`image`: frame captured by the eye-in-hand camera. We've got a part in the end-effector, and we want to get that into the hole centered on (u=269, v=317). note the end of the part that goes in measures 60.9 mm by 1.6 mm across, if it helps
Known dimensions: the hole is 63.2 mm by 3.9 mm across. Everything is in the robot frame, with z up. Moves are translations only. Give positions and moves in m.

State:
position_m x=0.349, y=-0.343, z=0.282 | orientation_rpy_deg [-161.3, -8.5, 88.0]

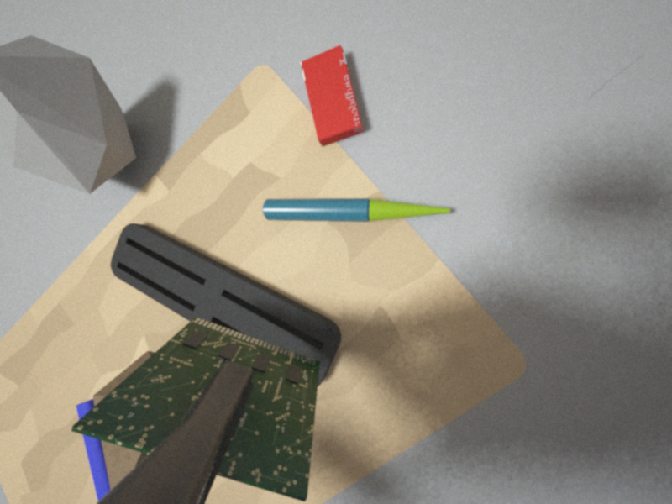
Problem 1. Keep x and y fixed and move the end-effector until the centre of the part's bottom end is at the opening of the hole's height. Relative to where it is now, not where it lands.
x=0.000, y=0.000, z=-0.015
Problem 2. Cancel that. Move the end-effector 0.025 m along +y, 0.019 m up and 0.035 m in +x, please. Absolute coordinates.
x=0.384, y=-0.318, z=0.301
